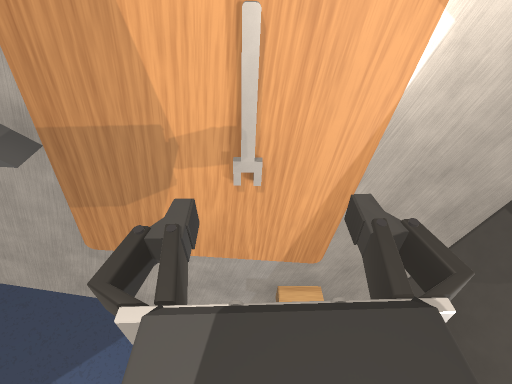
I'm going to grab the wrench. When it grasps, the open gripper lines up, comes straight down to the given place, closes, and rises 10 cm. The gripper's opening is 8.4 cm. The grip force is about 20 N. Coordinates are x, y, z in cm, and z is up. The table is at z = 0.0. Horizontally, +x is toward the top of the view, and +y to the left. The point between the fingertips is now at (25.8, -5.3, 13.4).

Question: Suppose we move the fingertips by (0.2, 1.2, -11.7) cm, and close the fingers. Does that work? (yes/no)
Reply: no

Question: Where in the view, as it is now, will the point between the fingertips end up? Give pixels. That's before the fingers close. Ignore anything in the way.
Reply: (250, 116)

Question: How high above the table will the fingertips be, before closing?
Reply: 1.7 cm
